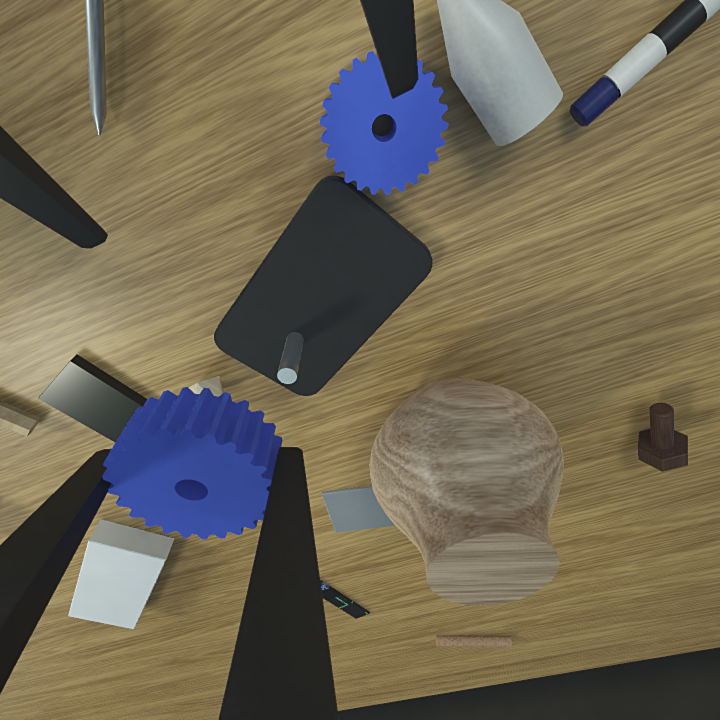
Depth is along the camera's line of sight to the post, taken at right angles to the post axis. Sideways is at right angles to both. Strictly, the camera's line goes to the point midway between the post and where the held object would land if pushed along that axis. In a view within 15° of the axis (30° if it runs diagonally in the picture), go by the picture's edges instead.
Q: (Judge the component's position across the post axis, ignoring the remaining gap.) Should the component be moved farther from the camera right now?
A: Yes
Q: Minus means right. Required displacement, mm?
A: -19 mm
